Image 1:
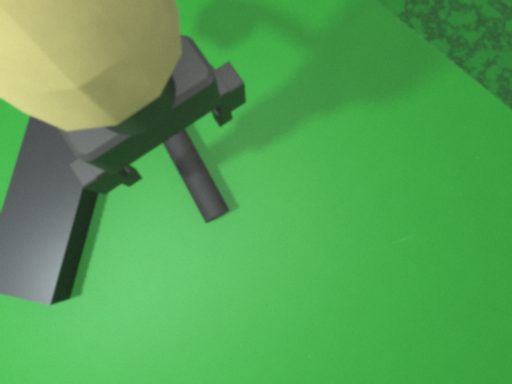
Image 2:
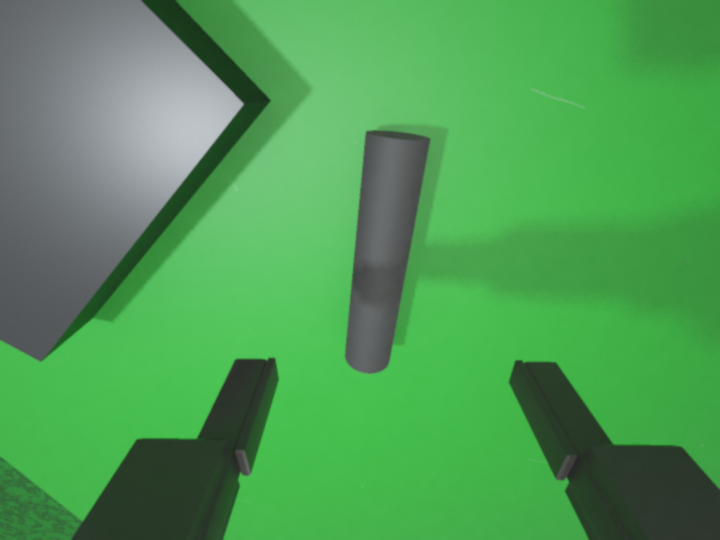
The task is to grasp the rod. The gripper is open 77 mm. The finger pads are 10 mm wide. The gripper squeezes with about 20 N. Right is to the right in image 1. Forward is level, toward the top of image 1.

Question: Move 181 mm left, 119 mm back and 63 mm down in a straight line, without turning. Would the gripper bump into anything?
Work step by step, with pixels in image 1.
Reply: Path of the gripper's tip: (178, 148) to (0, 285)
Height above the table: 81 mm to 19 mm
After 160 mm, a finger hits the box at (11, 278).
Answer: Yes
